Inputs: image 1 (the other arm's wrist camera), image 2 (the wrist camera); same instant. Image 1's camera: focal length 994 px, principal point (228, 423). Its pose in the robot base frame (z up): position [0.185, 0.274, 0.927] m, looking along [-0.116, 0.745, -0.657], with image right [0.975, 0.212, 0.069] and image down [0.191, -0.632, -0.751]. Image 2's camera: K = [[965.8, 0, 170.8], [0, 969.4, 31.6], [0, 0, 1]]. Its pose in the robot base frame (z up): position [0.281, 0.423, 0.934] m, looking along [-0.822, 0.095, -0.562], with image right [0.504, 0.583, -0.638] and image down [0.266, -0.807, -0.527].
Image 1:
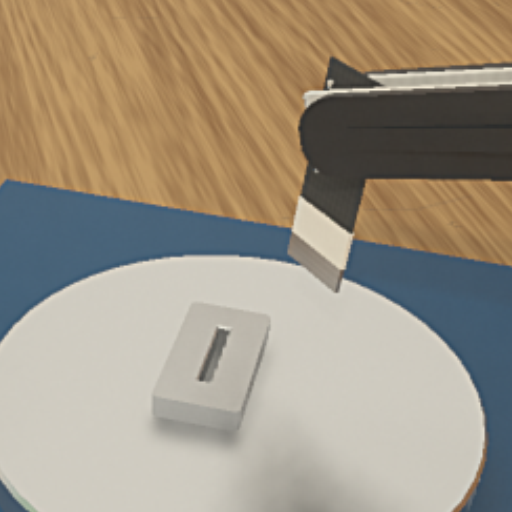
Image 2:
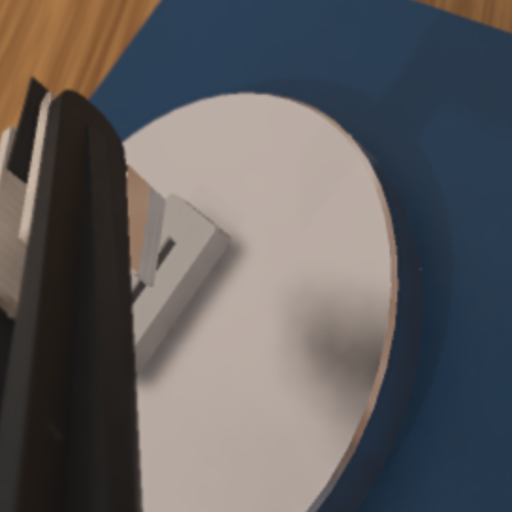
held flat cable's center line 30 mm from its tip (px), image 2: (29, 128)
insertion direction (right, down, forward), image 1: [-0.07, 0.75, 0.66]
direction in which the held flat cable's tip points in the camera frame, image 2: [0.53, 0.60, 0.60]
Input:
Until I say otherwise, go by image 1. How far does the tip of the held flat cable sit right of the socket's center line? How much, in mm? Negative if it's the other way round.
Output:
+14
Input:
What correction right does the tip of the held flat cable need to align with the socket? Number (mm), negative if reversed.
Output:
-14
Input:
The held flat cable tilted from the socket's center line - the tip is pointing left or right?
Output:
left
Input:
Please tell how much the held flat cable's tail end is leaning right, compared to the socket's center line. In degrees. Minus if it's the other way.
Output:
+5
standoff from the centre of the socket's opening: 14 mm
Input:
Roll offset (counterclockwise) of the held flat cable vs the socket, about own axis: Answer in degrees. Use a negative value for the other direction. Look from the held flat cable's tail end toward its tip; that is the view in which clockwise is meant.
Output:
+42
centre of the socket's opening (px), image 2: (144, 278)
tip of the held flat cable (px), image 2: (157, 242)
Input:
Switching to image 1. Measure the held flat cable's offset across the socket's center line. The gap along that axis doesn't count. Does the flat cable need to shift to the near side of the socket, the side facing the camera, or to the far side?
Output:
near
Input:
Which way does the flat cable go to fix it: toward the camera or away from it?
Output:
Toward the camera, 6 mm.
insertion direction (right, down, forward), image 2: [0.64, 0.53, 0.56]
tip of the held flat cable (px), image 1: (312, 272)
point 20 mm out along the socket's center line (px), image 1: (222, 248)
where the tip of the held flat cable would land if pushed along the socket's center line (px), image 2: (217, 279)
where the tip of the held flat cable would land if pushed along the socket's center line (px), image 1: (302, 342)
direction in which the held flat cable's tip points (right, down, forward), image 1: [-0.16, 0.81, 0.57]
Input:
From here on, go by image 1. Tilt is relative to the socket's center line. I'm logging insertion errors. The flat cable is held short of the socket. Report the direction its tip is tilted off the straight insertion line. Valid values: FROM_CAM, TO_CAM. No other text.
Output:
TO_CAM
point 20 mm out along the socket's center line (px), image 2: (58, 227)
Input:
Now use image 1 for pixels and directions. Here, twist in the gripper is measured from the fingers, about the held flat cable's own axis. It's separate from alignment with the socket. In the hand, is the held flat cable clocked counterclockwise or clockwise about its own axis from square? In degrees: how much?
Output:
clockwise, 27 degrees
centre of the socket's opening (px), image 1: (214, 353)
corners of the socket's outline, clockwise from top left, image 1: (218, 326), (230, 328), (210, 381), (198, 379)
